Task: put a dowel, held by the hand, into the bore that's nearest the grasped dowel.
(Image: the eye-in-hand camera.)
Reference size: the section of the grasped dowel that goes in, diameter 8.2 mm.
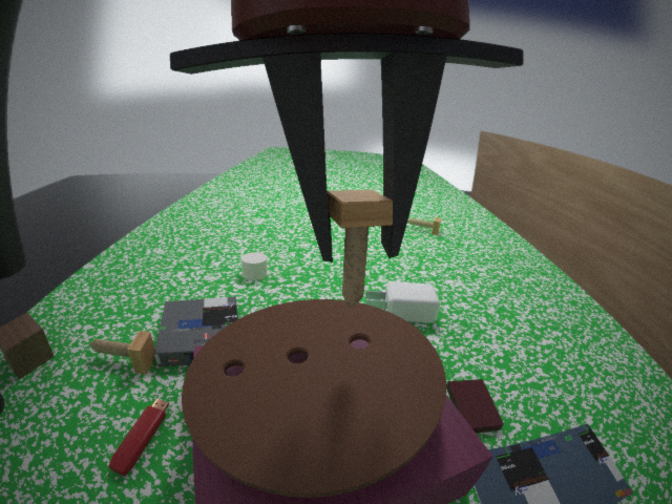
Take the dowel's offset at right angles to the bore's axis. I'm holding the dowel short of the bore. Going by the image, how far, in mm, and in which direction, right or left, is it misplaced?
2.9 mm, left

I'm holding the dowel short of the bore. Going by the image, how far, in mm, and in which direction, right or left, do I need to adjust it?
2.9 mm, right

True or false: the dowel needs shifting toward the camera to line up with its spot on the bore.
False

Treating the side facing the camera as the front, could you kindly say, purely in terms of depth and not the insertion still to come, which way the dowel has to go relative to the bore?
Toward the back

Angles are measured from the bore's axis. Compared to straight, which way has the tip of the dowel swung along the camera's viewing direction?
Toward the camera

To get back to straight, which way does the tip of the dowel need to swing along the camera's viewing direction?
Away from the camera

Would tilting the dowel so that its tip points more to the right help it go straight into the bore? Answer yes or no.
yes
